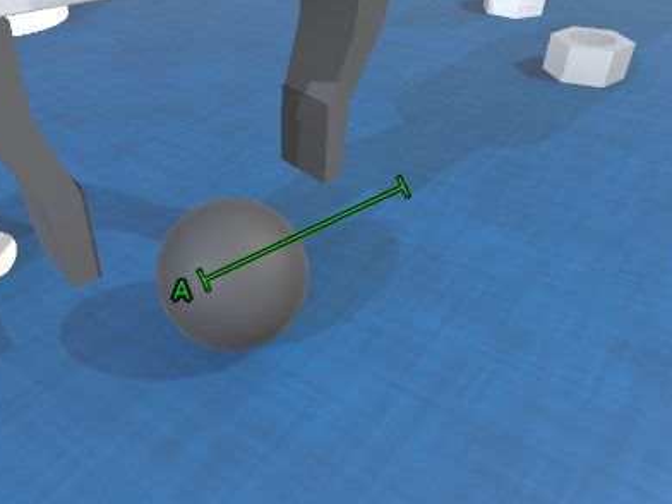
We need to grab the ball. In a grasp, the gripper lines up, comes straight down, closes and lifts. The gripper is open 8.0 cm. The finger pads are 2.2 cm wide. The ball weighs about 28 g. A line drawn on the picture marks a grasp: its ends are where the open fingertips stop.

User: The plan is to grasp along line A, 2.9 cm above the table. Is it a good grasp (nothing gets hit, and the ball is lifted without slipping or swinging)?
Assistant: No.
